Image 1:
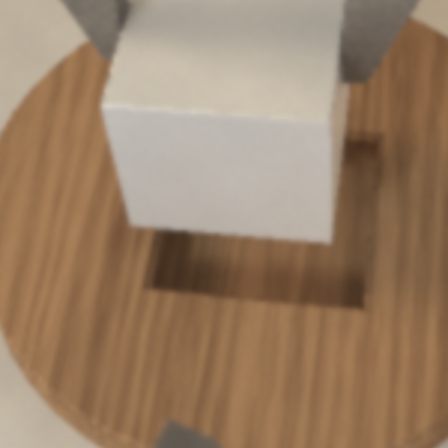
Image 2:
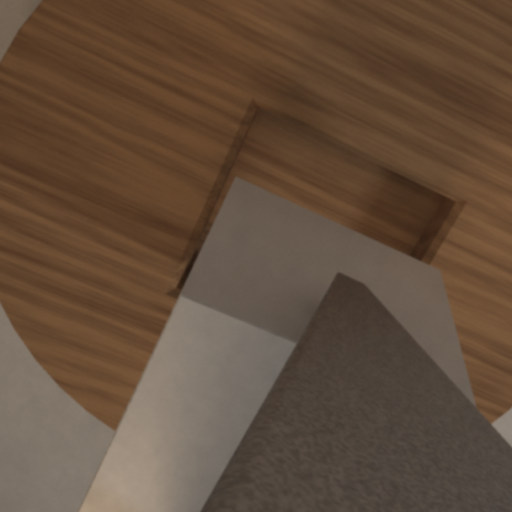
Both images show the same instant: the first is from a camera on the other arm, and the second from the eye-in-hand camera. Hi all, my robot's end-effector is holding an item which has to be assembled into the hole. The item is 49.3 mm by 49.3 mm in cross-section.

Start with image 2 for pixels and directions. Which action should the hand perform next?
Swing the item's back end 2° toward the viewer, pivoting on its leading end. Shift the item 6 mm toward the viewer. Then slide it straight in.
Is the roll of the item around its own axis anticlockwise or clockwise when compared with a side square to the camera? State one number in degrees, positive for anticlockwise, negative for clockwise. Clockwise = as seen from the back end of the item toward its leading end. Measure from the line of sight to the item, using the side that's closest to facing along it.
-18
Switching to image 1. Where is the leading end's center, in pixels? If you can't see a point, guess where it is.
(244, 154)
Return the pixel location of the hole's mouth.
(269, 207)
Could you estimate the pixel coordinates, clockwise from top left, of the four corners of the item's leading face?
(167, 74), (350, 87), (331, 243), (130, 226)
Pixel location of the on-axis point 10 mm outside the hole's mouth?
(269, 185)
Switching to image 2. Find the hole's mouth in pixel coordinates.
(312, 248)
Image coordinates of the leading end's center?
(293, 311)
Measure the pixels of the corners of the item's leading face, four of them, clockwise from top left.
(236, 175), (440, 269), (341, 424), (153, 351)
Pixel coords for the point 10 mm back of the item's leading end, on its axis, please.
(289, 337)
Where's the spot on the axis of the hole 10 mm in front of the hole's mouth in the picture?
(309, 266)
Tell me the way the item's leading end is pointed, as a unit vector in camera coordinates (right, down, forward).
[-0.02, -0.39, 0.92]
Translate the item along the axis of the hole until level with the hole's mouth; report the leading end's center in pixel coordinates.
(301, 267)
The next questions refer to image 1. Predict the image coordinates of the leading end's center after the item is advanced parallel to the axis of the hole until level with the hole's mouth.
(246, 204)
